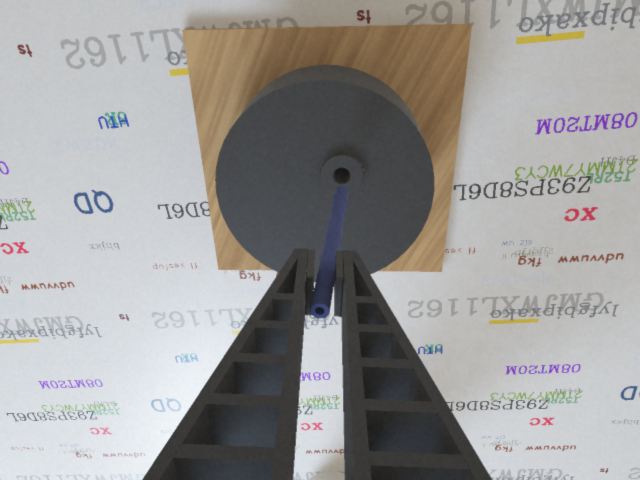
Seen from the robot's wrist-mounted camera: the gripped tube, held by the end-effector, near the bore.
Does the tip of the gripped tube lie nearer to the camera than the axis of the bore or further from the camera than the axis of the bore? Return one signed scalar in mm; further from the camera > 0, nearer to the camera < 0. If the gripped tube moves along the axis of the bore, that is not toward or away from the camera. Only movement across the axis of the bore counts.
3.2
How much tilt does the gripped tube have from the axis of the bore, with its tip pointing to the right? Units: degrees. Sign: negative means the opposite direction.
4
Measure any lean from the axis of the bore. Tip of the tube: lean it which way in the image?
Left
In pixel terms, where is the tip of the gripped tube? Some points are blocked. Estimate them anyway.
(341, 191)
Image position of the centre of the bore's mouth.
(341, 175)
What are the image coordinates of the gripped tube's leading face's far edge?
(341, 197)
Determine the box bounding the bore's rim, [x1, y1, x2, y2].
[333, 167, 350, 183]
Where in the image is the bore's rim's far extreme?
(341, 183)
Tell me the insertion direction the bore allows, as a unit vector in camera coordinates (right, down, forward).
[0.05, -0.49, 0.87]
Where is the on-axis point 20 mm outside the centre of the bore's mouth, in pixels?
(341, 192)
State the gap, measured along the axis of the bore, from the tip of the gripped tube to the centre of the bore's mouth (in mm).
12.1 mm
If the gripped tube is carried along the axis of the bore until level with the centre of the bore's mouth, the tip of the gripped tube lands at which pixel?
(342, 181)
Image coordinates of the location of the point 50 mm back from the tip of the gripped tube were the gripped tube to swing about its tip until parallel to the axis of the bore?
(340, 245)
